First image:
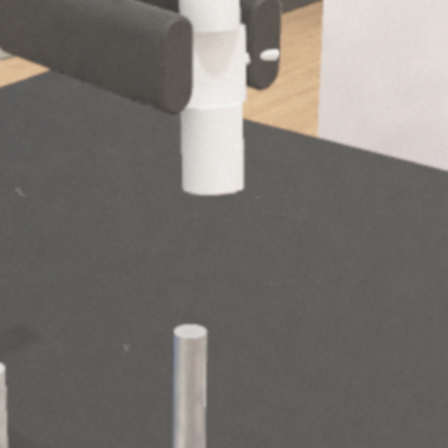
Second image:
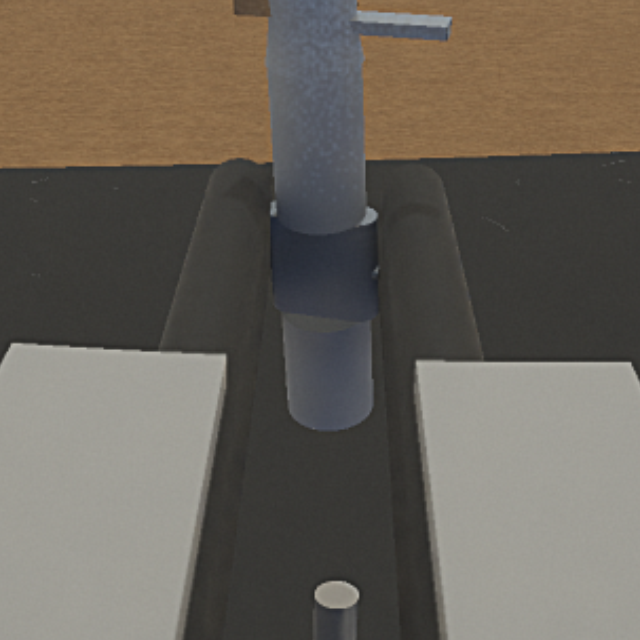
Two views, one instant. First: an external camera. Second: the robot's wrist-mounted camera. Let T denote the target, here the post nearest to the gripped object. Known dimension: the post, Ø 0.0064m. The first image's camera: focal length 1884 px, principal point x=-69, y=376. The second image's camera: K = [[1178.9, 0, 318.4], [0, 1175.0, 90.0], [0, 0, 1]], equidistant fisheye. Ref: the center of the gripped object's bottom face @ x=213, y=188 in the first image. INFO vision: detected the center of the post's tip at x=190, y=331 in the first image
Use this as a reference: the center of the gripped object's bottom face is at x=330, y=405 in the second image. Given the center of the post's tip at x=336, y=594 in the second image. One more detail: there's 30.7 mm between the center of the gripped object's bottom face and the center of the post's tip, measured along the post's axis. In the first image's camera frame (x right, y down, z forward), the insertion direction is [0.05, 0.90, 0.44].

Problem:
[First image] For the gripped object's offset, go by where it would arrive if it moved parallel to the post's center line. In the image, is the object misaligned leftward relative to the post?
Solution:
No
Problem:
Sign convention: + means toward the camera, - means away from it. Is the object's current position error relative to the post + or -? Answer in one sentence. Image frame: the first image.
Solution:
The error is +.
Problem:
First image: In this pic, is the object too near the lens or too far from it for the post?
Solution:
Too near
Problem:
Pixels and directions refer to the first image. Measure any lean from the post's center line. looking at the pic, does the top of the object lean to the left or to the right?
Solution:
left
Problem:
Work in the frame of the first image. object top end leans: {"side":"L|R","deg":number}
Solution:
{"side":"L","deg":2}
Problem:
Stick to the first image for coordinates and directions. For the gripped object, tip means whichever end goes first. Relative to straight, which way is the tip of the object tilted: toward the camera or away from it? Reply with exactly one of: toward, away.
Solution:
toward
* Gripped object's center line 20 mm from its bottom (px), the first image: x=210, y=83
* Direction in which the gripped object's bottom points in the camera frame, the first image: [0.07, 0.95, 0.30]
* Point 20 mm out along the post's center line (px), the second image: x=341, y=485
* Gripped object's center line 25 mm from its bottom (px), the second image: x=323, y=249
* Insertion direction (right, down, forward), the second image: [-0.03, 0.96, 0.27]
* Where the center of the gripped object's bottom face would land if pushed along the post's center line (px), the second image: x=324, y=578
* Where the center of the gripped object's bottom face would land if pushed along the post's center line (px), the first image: x=210, y=335
